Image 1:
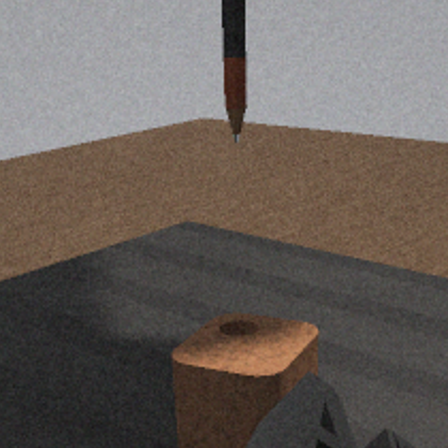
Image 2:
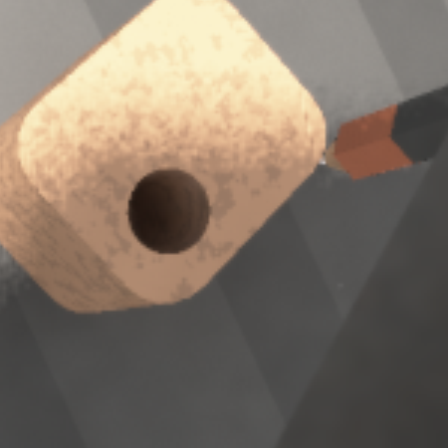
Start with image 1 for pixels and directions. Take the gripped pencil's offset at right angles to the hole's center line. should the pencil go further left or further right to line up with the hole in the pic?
further left
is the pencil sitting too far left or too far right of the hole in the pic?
too far right
